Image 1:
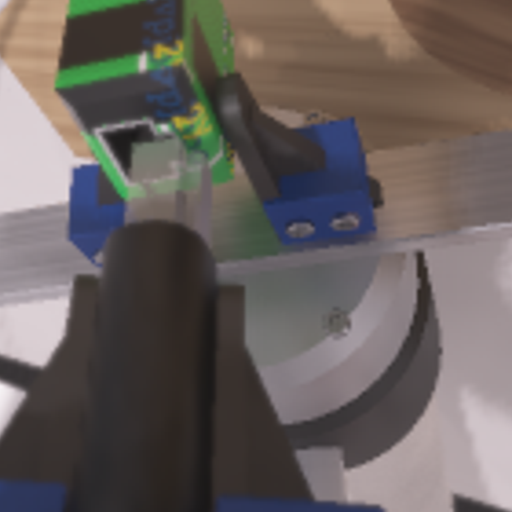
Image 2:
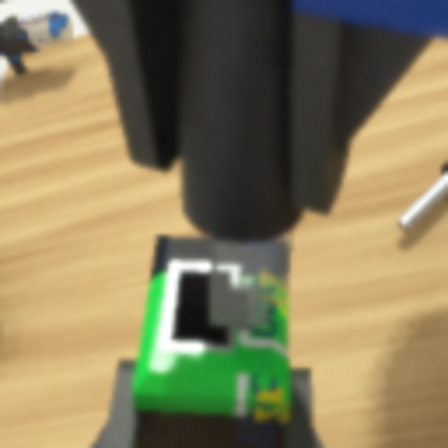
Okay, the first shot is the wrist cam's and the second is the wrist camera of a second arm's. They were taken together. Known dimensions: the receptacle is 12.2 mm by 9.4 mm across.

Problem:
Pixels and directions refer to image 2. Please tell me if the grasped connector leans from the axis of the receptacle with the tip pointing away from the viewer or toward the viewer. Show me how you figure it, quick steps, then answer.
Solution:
If it were straight, the grasped connector would be seen about 41° from end-on
It's seen about 44° from end-on
Its back end leans 44 - 41 = 3° away from the viewer, so its tip points toward the viewer
Answer: toward
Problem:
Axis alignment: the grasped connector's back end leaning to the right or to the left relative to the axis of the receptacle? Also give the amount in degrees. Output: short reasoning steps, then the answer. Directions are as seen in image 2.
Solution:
Tip at [241, 290]
30 mm back along its center line: [247, 75]
If it were straight, that would be at [249, 83]
The difference has a component of 1.7 px to the left
At about 10.4 px/mm, that's 1.7 / 10.4 = 0.2 mm
Its back end leans asin(0.2 / 30) = 0° that way
Answer: 0 degrees
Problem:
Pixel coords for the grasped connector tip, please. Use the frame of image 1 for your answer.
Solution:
[169, 167]
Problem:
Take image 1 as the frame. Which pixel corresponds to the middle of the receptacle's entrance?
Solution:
[138, 153]
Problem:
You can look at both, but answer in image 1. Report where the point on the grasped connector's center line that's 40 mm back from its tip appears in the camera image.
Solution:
[146, 447]
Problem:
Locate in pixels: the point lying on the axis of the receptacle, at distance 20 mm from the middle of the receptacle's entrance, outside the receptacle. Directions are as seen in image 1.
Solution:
[128, 275]
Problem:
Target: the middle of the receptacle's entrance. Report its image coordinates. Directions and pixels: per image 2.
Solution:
[201, 305]
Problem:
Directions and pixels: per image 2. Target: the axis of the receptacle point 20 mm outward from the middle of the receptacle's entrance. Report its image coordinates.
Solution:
[200, 184]
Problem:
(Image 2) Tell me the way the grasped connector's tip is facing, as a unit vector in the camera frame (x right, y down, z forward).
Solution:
[-0.01, 0.75, 0.66]
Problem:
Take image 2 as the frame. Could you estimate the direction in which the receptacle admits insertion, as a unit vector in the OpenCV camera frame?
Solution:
[-0.01, 0.72, 0.70]
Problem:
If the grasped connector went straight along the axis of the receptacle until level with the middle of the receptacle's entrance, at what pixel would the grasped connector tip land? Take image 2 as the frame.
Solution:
[240, 308]
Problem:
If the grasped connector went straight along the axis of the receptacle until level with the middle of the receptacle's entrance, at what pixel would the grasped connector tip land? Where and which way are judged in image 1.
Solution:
[170, 148]
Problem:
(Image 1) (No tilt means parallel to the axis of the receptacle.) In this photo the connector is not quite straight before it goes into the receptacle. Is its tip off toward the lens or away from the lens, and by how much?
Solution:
Away from the lens, 2°
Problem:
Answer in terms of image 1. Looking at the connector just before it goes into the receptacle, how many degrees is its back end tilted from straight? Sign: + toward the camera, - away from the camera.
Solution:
+2°
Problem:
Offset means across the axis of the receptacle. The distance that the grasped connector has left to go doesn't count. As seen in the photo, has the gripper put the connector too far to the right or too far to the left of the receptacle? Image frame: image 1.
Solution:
It has put it too far to the right.
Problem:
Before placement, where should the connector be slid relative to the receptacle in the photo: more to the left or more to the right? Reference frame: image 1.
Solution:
It should be slid more to the left.
